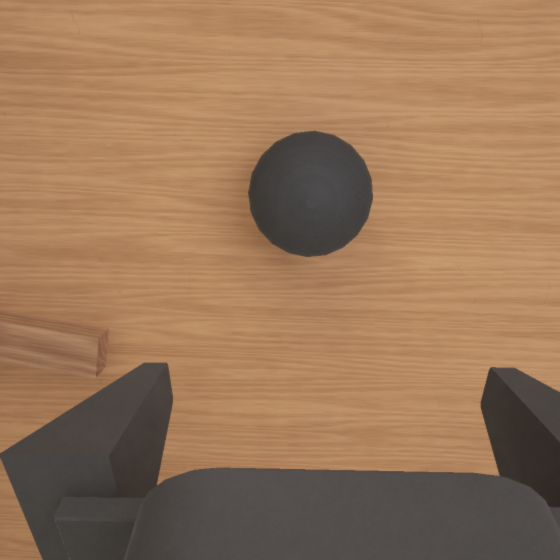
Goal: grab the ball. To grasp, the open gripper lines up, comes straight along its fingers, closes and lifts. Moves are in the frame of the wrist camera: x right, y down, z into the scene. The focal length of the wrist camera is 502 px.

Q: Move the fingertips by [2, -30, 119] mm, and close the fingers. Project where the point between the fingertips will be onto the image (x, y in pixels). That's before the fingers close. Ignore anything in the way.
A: [309, 285]

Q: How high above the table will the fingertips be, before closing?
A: 39 mm

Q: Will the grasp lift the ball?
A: No

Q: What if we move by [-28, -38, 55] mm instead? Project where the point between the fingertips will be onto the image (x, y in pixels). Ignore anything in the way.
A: [247, 266]

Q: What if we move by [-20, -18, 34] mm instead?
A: [265, 317]

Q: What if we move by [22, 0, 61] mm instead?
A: [364, 354]

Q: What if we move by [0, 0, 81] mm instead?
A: [310, 348]
